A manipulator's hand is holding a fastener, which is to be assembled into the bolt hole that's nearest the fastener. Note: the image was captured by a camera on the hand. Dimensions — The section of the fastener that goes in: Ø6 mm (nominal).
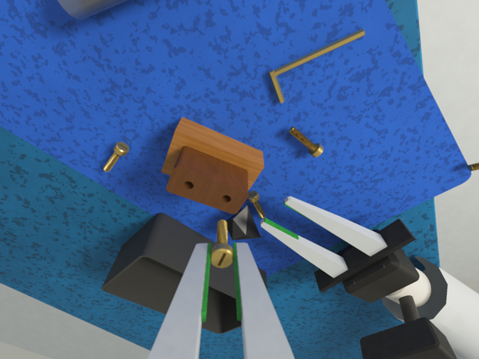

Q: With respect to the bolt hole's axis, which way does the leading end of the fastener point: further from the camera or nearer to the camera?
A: Further
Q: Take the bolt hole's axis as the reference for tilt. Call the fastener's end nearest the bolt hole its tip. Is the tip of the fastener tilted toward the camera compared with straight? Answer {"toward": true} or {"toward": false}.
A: {"toward": false}
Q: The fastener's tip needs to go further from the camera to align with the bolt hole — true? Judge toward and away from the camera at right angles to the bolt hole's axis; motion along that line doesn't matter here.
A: Yes
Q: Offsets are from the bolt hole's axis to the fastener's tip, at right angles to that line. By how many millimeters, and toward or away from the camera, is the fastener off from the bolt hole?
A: 8 mm toward the camera.
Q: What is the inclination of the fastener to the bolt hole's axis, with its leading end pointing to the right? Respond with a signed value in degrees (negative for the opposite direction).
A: -3
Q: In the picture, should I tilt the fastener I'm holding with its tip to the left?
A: No
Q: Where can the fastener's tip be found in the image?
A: (222, 223)
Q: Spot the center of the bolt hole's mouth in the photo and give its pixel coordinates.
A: (226, 198)
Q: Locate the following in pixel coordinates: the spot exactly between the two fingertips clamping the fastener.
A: (222, 245)
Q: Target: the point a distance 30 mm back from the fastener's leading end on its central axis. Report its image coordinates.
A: (222, 255)
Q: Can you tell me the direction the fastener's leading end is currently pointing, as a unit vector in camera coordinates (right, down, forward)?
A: [-0.06, -0.35, 0.94]
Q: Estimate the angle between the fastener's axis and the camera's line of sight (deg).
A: 31 deg
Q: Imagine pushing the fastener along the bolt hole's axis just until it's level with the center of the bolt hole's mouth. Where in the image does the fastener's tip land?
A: (225, 190)
